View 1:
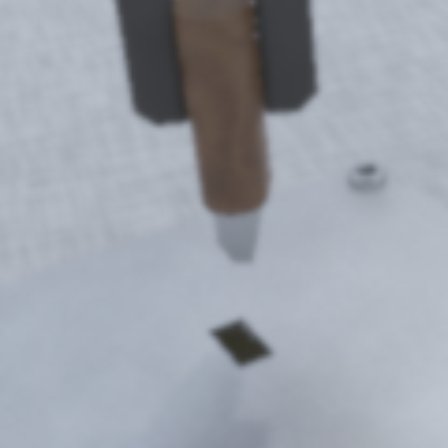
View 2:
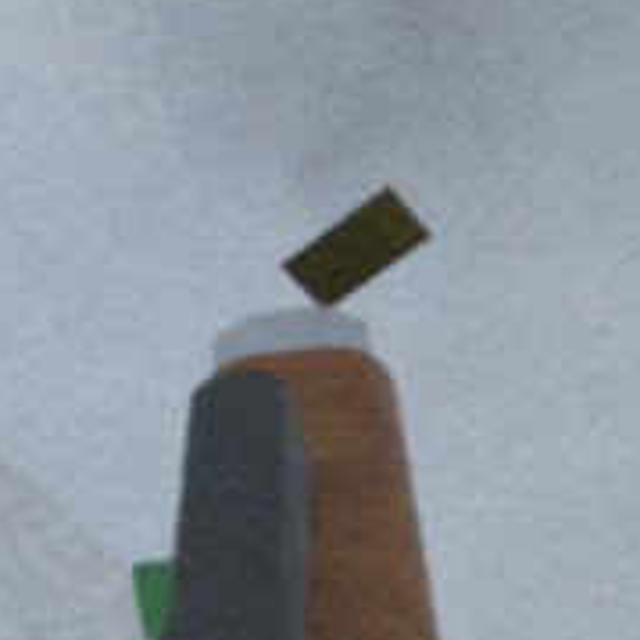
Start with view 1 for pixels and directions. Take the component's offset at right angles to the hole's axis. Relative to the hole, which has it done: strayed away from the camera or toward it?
away
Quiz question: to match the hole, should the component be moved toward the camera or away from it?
Toward it
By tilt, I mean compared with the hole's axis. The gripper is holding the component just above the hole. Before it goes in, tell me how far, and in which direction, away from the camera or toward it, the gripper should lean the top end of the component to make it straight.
2 degrees, away from the camera
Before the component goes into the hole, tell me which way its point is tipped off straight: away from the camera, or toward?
Away
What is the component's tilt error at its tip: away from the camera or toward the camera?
The tip is off by 2° away from the camera.
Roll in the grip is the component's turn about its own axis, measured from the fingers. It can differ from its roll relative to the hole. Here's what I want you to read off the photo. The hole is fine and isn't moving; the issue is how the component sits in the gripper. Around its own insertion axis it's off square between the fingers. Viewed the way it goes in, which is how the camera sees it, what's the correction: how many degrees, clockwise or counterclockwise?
10 degrees counterclockwise
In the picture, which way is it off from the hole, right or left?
right
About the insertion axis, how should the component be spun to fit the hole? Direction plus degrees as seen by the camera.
CCW 34°
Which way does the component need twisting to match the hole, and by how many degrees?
Counterclockwise, 34°
